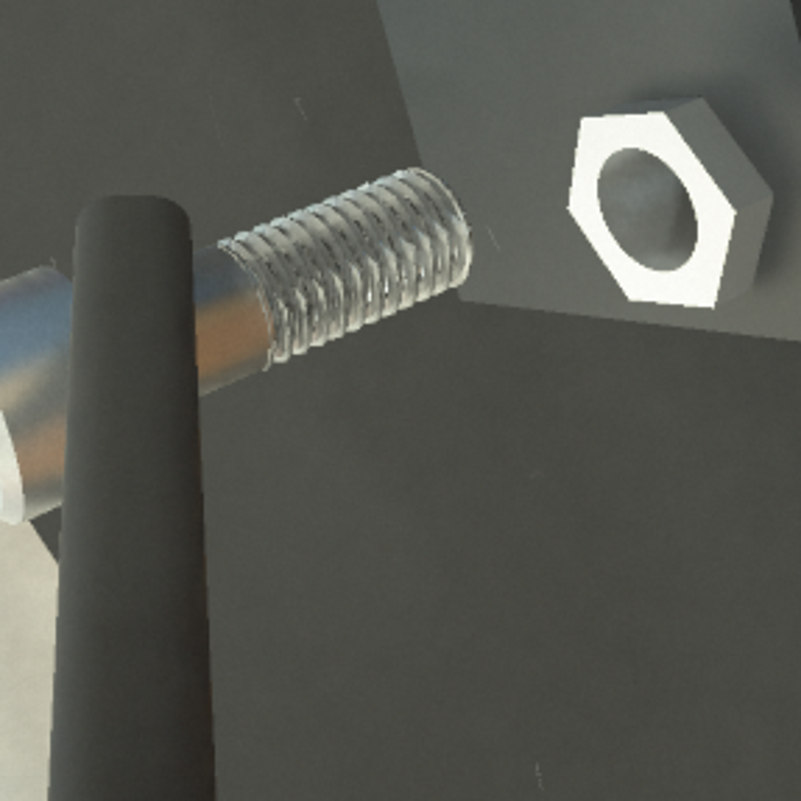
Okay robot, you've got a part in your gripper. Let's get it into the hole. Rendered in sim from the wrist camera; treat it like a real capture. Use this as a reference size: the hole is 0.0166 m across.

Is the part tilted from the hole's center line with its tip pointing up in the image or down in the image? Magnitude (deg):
0°
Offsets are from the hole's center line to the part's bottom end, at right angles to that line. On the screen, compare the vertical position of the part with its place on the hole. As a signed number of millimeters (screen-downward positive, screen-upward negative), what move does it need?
+8.5 mm
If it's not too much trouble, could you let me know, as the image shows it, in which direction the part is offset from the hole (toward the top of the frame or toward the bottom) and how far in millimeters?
Toward the top of the frame, 8.5 mm
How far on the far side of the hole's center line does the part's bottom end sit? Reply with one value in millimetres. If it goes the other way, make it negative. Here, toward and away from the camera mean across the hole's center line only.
6.2
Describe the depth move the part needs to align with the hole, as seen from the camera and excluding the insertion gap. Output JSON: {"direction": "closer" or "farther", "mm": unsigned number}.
{"direction": "closer", "mm": 6.2}
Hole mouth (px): (645,210)
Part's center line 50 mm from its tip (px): (77,372)
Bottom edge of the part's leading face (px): (459,278)
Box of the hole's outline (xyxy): [597, 148, 697, 272]
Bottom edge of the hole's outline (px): (674,270)
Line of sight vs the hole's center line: 50°
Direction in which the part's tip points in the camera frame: [0.87, -0.31, 0.38]
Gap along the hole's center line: 25.2 mm
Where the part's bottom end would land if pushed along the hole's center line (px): (587,162)
